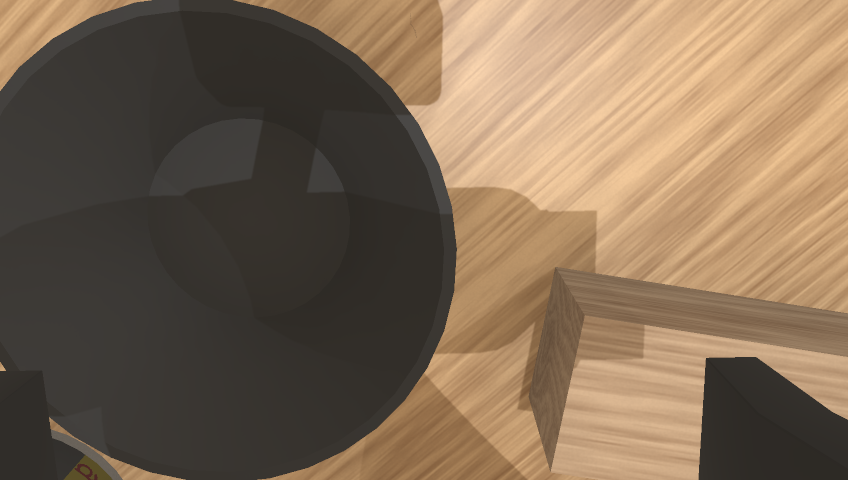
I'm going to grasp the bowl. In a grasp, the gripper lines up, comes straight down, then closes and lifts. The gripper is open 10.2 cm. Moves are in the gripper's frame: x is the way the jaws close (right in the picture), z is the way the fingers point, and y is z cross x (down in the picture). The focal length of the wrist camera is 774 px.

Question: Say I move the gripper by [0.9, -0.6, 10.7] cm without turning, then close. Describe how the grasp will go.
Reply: It swings in the fingers, since they grip too far from its center of mass.

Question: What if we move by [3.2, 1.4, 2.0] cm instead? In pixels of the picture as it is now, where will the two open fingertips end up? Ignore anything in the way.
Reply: [281, 456] and [832, 446]

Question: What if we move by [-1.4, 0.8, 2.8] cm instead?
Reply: [55, 407] and [577, 397]
